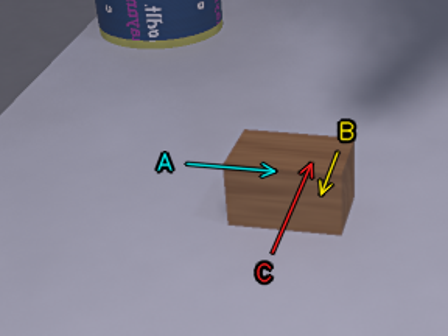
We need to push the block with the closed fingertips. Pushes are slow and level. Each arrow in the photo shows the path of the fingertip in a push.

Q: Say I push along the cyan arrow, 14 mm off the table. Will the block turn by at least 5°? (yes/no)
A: yes
